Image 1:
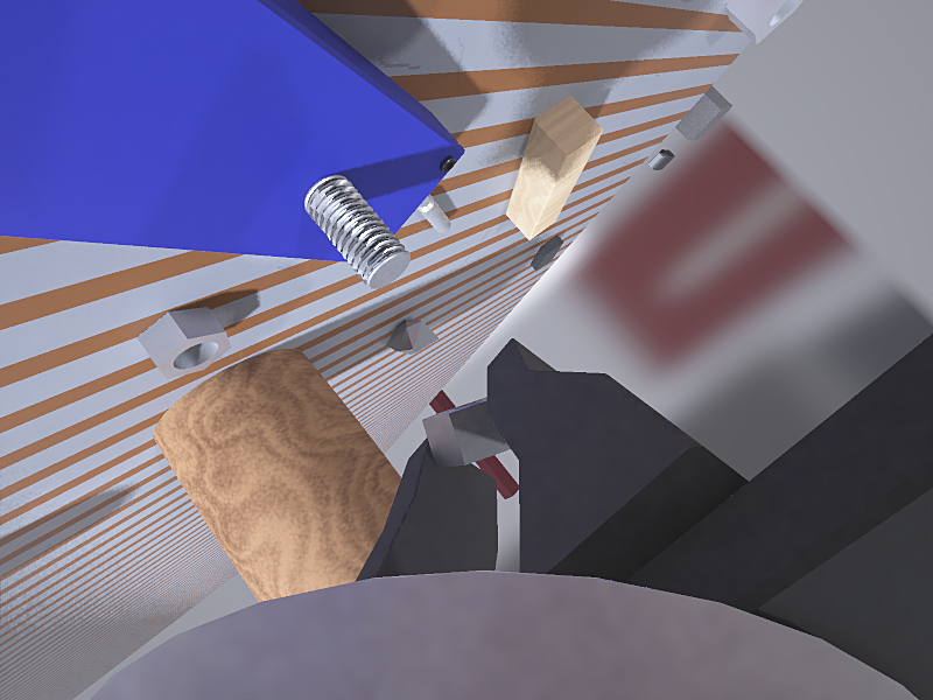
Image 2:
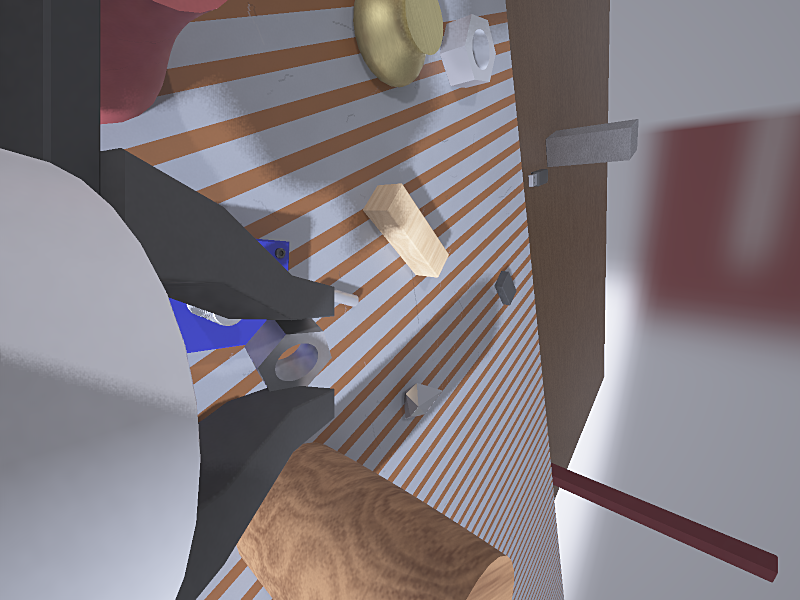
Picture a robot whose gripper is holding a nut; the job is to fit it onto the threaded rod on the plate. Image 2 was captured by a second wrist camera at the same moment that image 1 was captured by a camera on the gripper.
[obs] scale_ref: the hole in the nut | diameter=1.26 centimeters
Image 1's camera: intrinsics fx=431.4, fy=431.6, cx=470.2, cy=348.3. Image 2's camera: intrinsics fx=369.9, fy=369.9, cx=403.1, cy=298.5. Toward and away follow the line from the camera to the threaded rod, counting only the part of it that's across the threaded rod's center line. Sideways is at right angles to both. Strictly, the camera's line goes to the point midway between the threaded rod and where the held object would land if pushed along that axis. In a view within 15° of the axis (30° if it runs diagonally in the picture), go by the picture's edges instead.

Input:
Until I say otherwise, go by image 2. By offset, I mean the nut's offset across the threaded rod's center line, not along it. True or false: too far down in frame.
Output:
True

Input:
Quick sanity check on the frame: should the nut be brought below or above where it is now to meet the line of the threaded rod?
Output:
Above

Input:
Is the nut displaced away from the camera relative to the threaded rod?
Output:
Yes

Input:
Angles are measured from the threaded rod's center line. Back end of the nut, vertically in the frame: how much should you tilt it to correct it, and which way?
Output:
21°, up

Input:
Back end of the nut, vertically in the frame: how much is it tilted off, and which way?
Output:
21°, down

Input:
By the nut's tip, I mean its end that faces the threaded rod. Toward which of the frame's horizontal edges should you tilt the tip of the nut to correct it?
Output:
Toward the bottom edge
